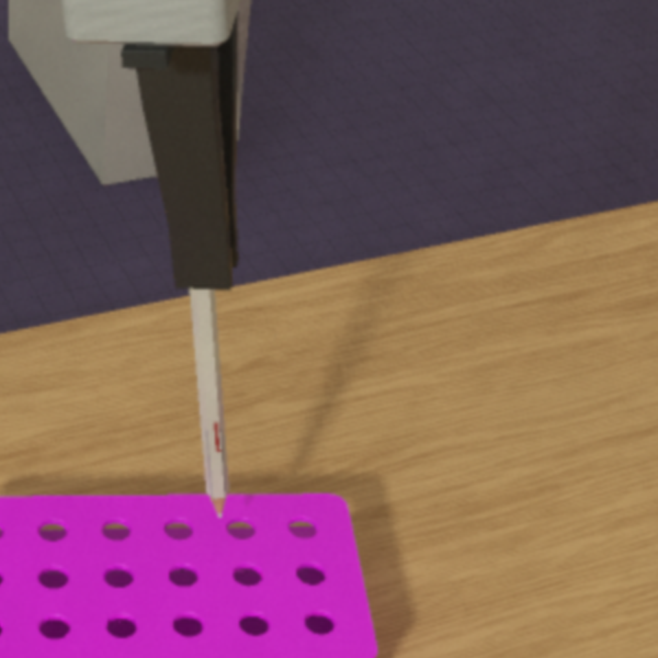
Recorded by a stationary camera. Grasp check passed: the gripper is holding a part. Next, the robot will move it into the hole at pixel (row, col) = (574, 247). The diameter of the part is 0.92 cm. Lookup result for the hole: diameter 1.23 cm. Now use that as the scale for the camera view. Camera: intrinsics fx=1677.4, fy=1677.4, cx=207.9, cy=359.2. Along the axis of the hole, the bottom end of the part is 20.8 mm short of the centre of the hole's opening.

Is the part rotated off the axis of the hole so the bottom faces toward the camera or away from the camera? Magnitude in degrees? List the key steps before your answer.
If it were straight, the part would be seen about 45° from end-on
It's seen about 46° from end-on
Its top leans 46 - 45 = 1° away from the camera, so its bottom points toward the camera
So: toward, 1°

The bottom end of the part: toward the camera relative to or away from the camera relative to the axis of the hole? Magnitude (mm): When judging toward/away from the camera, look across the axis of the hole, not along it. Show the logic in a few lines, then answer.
Bottom at [219, 517], hole at [247, 574]
Gap along the axis ≈ 20.8 mm
Pushed straight in, it lands at [216, 552]
Its miss has a component of 18.3 px away from the camera
Scale that way ≈ 1.75 px/mm
Offset = 18.3 / 1.75 = 10.5 mm
So: away, 10.5 mm

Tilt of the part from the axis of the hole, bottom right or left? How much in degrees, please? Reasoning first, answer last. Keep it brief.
Bottom at [219, 517]
50 mm back along its center line: [212, 425]
If it were straight, that would be at [229, 426]
The difference has a component of 16.8 px left
At about 2.55 px/mm, that's 16.8 / 2.55 = 6.6 mm
Its top leans asin(6.6 / 50) = 8° that way, so its bottom points right
So: right, 8°
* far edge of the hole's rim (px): [248, 563]
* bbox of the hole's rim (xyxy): [233, 563, 262, 585]
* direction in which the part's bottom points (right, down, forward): [0.06, 0.78, 0.62]
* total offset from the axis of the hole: 17.6 mm
